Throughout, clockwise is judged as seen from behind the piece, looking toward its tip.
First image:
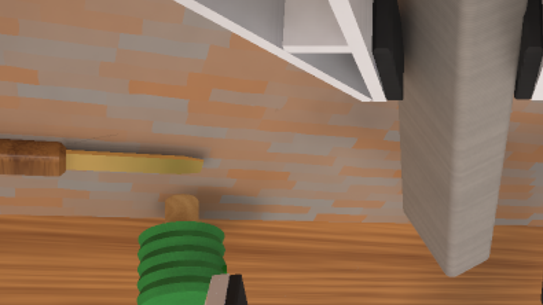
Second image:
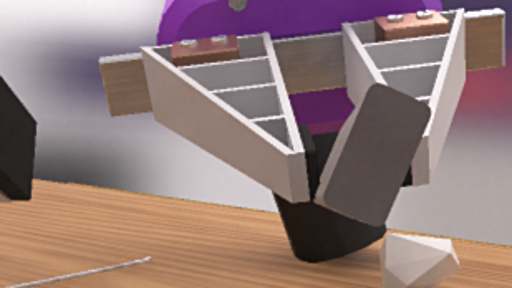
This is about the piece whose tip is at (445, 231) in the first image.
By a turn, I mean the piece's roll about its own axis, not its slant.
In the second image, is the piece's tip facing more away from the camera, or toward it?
Toward
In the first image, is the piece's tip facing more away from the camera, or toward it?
Away
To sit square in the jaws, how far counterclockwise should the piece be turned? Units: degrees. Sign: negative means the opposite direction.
-31
